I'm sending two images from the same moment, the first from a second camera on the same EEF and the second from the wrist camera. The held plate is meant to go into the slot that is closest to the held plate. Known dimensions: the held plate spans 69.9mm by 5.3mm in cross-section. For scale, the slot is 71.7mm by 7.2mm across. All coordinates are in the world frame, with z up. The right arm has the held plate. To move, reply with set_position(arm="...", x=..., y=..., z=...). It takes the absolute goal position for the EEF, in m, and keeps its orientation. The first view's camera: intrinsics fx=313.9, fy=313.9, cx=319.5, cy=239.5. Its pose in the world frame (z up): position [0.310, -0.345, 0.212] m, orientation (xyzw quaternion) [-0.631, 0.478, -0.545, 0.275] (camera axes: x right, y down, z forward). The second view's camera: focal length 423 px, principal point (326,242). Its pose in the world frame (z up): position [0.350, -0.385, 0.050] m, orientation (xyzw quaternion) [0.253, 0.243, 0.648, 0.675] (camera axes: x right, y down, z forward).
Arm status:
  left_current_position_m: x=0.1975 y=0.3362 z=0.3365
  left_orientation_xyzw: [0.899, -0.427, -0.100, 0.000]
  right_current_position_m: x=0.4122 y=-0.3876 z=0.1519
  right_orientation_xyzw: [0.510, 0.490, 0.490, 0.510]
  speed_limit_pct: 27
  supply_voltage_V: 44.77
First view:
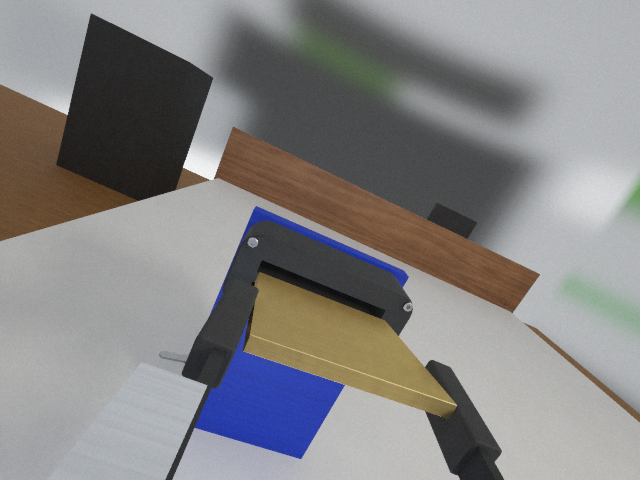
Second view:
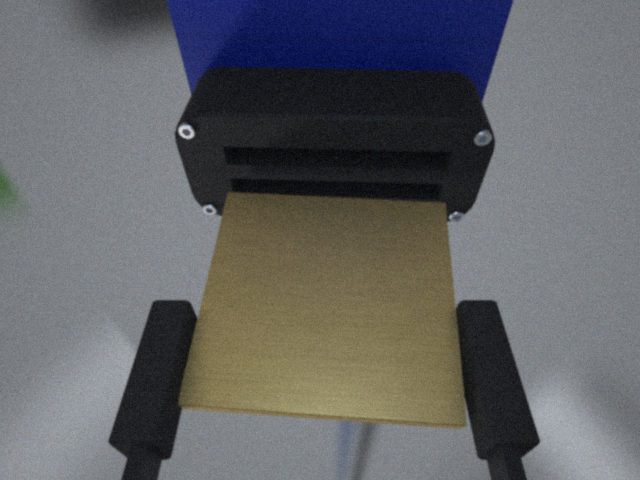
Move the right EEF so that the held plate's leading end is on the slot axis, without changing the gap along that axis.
set_position(arm="right", x=0.4122, y=-0.3877, z=0.1535)
